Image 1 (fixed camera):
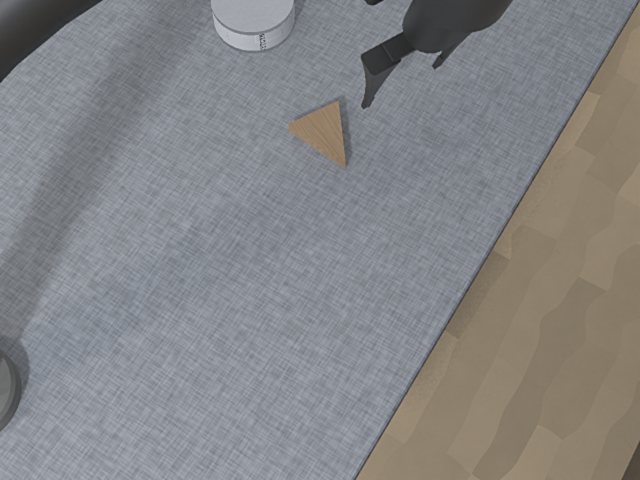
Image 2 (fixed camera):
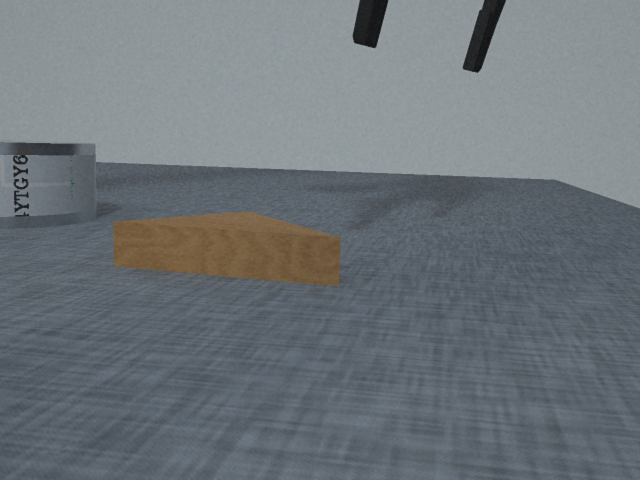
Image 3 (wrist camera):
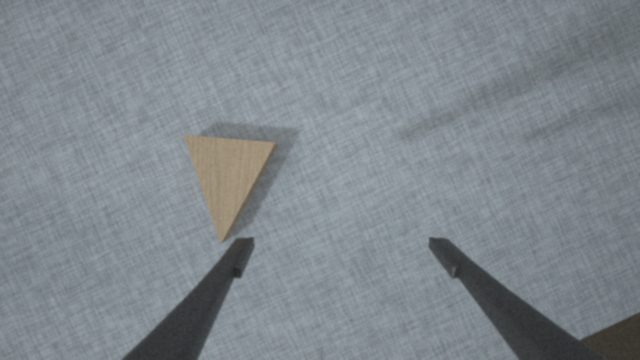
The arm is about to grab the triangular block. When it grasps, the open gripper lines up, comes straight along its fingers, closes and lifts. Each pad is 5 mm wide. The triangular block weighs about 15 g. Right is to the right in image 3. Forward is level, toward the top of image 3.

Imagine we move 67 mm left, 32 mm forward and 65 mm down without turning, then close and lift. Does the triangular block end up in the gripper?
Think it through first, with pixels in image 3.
Open fingertips: (173, 170) and (286, 170)
Their height above the table: 4 mm
Way in: clear.
The fingers overlap it by 11 mm from their tips.
Width at the pads: 40 mm
Once gripped, the pads press on it about 25° from head-on.
Weight: about 15 g
Center of mass: (229, 174)
The pads can hold that.
Answer: Yes.

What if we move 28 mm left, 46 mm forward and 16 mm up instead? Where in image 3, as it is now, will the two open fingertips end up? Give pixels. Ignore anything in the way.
(167, 123) and (368, 124)

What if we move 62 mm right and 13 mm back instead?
(402, 271) and (574, 271)

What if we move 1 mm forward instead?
(254, 239) and (428, 240)

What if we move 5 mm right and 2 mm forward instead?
(266, 236) and (439, 236)
